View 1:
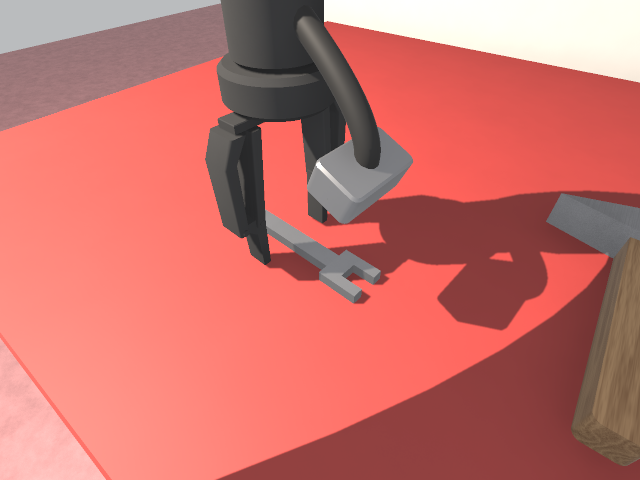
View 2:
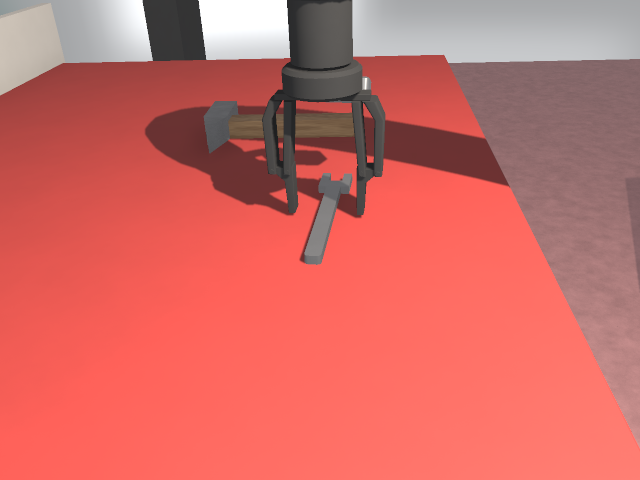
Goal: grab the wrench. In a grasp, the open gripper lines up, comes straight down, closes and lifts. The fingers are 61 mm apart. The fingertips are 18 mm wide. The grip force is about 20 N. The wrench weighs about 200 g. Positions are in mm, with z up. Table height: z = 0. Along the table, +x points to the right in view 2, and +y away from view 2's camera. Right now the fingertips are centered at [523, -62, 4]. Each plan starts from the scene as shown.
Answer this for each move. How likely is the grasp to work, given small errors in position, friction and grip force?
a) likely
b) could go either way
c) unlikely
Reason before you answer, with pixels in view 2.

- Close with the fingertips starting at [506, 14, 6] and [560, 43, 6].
Open fingertips: [310, 178] and [357, 166]
Their height above the table: 6 mm
Way in: clear.
The fingers overlap it by 3 mm from their tips.
They only catch its edge, so the first finger pushes it aside.
Answer: c

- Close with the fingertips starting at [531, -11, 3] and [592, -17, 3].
Open fingertips: [333, 189] and [390, 189]
Their height above the table: 3 mm
Way in: a finger hits the wrench at [332, 188].
Answer: c

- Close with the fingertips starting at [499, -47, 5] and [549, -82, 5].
Open fingertips: [302, 204] and [353, 218]
Their height above the table: 5 mm
Way in: clear.
The fingers overlap it by 4 mm from their tips.
Width at the pads: 24 mm
Once gripped, the pads press on it head-on.
Weight: about 200 g
Center of mass: [327, 209], 4 mm horizontally from the middle of where it's gripped
The pads can hold that.
Answer: a

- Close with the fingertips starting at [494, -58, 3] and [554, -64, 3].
Open fingertips: [297, 210] and [358, 211]
Their height above the table: 3 mm
Way in: clear.
The fingers overlap it by 6 mm from their tips.
Width at the pads: 15 mm
Once gripped, the pads press on it head-on.
Weight: about 200 g
Center of mass: [327, 209], 1 mm horizontally from the middle of where it's gripped
The pads can hold that.
Answer: a

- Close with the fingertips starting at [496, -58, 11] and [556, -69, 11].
Open fingertips: [299, 203] and [359, 206]
Their height above the table: 11 mm
Way in: clear.
Between the pads: nothing. They close 2 mm short of it.
Answer: c

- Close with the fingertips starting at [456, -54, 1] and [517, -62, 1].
Open fingertips: [260, 211] and [320, 213]
Their height above the table: 1 mm
Way in: a finger hits the wrench at [327, 203].
Answer: c
